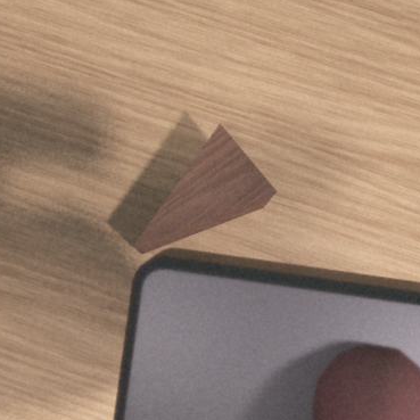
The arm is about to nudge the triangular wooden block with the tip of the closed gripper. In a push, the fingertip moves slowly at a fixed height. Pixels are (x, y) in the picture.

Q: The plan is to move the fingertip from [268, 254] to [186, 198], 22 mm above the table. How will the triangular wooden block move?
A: It slides, and turns clockwise by about 30° (seen from above).

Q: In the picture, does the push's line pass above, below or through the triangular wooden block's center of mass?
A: Below it

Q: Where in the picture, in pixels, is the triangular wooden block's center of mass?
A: [208, 195]

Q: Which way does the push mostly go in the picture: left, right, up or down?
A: left
